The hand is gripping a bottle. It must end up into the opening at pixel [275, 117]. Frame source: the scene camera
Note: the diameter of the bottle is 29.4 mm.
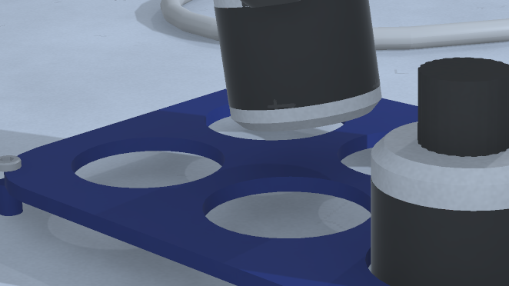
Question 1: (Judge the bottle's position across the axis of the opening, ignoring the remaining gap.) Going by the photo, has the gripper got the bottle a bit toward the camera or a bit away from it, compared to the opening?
A bit toward the camera, 34 mm.

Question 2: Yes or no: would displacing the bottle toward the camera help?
No

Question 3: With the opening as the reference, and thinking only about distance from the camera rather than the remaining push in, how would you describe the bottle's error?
Closer to the camera than the target

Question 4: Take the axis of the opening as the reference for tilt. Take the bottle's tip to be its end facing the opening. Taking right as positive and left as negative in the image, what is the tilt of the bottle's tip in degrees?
7°

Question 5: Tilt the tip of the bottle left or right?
Left

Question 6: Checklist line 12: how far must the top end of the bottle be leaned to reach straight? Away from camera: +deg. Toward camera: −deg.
-7°

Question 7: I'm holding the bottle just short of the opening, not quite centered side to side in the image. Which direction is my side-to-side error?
Rightward.

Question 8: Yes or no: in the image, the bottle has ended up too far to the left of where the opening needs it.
No

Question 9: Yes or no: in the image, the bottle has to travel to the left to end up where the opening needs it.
Yes
